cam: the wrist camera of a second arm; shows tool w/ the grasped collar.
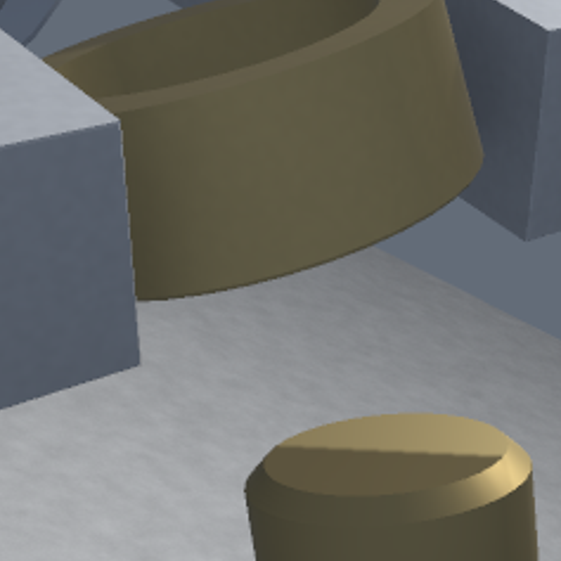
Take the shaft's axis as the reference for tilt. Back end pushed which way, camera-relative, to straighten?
Away from the camera.
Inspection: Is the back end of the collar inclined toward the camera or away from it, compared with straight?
The back end is inclined 6° toward the camera.
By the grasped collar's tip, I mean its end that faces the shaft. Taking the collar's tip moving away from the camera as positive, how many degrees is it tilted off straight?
6°
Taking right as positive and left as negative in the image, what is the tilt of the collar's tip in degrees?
11°
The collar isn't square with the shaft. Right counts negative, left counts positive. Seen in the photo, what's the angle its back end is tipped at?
11°
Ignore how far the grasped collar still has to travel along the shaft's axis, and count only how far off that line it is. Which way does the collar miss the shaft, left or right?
left
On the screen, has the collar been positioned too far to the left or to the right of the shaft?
It has been positioned too far to the left.
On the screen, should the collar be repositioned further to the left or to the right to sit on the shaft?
It should be repositioned further to the right.
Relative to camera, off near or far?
Far
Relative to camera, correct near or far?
Near
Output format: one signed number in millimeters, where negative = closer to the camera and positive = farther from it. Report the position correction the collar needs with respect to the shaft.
-6
